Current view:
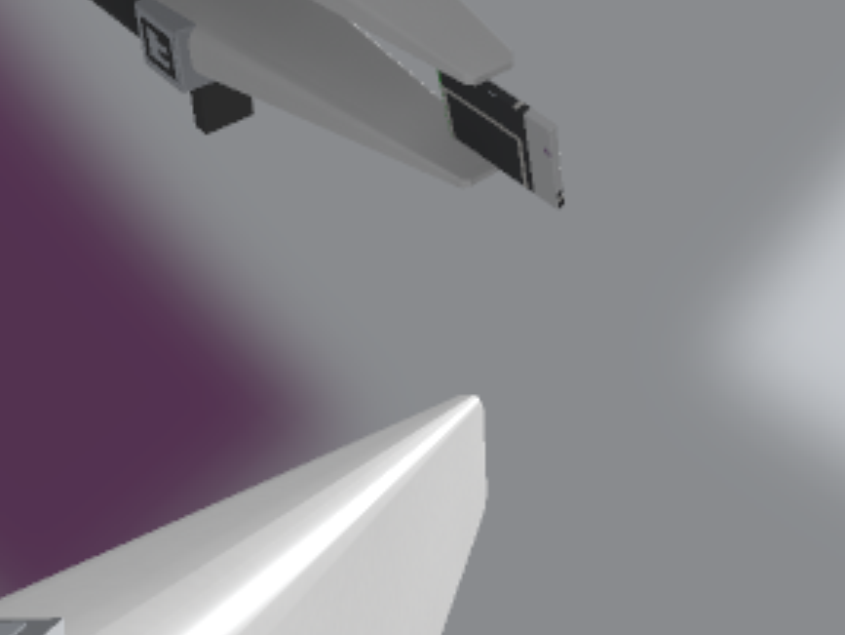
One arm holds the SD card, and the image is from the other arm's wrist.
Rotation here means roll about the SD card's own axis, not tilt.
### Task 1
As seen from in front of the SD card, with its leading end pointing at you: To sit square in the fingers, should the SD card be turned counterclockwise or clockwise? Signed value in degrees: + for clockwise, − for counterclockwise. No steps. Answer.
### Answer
13
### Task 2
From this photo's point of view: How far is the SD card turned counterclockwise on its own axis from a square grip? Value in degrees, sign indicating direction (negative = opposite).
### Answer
13
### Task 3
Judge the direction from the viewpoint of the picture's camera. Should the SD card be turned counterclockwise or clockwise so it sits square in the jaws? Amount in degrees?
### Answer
13 degrees clockwise
